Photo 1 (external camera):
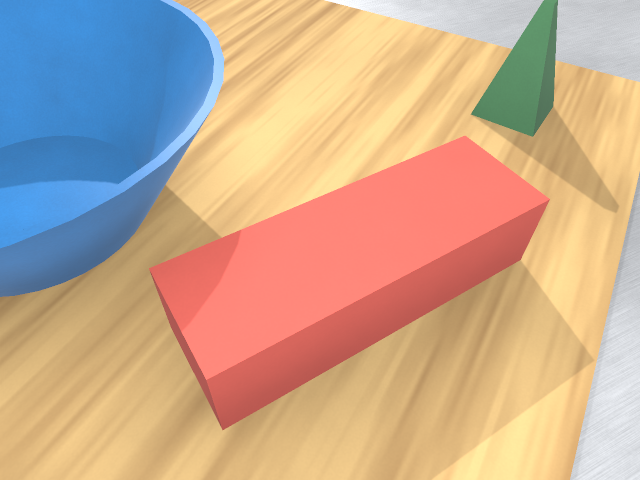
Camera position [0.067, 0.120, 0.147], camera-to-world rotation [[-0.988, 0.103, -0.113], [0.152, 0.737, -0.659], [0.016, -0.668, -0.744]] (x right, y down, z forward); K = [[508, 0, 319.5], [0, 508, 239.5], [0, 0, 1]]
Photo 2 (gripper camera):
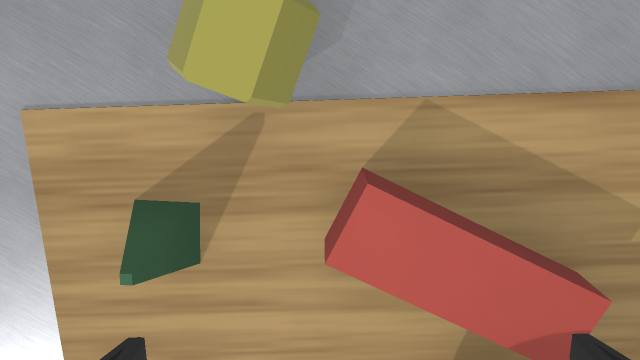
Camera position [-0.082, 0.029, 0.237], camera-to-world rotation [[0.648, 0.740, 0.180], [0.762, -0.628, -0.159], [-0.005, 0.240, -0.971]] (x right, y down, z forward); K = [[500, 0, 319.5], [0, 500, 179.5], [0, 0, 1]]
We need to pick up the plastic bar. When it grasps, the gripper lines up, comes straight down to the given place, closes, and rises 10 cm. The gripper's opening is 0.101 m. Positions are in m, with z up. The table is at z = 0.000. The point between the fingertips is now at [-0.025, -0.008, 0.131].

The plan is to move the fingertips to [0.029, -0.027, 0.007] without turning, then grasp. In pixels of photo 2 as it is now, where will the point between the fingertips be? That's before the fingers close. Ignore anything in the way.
[380, 303]

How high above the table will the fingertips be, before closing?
0.007 m

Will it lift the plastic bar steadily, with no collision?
No

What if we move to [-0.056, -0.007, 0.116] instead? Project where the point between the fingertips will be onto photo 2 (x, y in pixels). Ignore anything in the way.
[281, 232]

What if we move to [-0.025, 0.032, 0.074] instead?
[438, 183]

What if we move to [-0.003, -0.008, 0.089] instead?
[391, 321]

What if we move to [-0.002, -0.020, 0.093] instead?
[368, 352]

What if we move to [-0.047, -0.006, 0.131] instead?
[305, 279]

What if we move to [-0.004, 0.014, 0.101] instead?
[453, 296]

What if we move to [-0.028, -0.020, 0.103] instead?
[314, 312]

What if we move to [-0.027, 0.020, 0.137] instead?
[452, 282]
